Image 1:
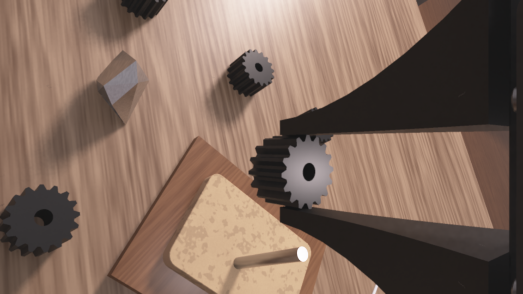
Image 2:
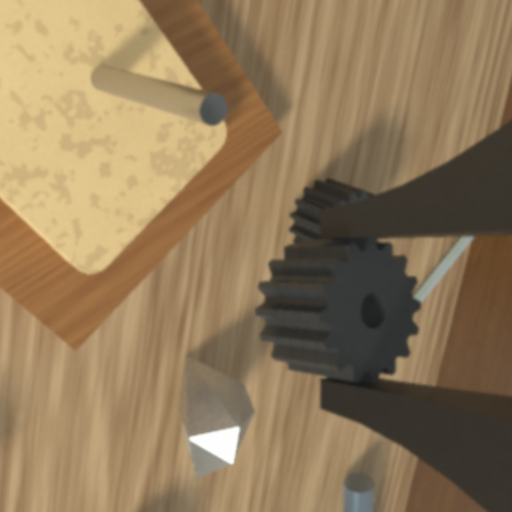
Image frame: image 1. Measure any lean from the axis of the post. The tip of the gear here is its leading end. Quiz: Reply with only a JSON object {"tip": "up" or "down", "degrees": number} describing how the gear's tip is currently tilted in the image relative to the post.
{"tip": "up", "degrees": 17}

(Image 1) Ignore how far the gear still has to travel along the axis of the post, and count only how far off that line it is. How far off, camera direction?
16.8 mm too close to the camera.

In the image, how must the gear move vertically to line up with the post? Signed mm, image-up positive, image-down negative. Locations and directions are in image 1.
-35.0 mm

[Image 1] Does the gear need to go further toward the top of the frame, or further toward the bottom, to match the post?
Further toward the bottom

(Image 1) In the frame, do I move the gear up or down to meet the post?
down

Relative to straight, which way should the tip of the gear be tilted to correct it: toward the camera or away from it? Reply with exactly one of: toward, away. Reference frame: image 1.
toward

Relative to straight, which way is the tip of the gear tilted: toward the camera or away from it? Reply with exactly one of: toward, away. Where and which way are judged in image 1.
away

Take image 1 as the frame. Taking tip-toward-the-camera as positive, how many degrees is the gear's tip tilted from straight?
-2 degrees
